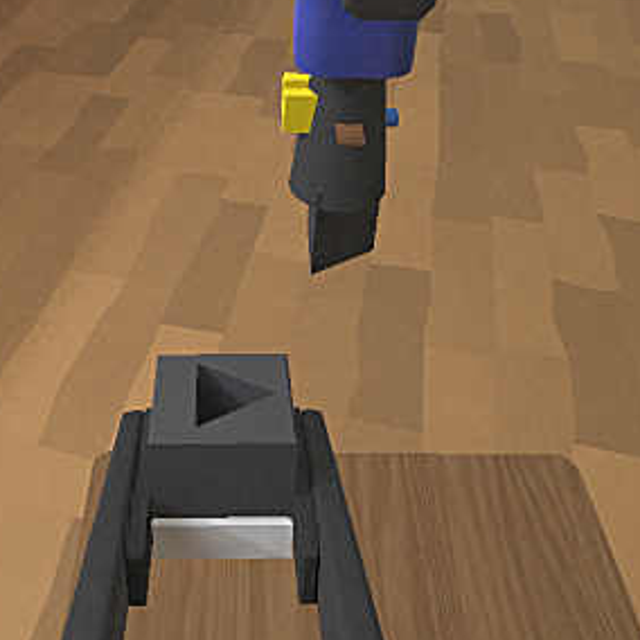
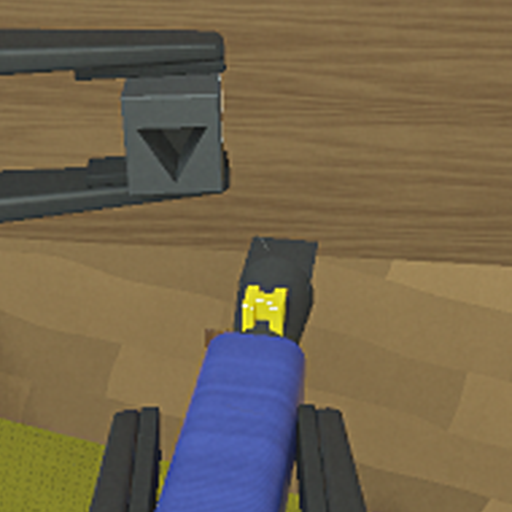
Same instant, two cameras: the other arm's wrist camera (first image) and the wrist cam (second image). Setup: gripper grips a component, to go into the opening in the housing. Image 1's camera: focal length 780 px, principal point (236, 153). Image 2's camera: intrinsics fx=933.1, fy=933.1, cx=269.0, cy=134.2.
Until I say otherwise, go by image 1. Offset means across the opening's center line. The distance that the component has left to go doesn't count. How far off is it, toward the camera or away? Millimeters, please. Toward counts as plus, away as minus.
-21.1 mm
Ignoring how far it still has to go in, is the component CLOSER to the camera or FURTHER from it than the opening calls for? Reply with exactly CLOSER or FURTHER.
FURTHER
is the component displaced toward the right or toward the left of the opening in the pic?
toward the right
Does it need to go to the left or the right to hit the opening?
left
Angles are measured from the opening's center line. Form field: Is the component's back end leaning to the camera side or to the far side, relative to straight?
The back end leans 10.2° to the camera side.
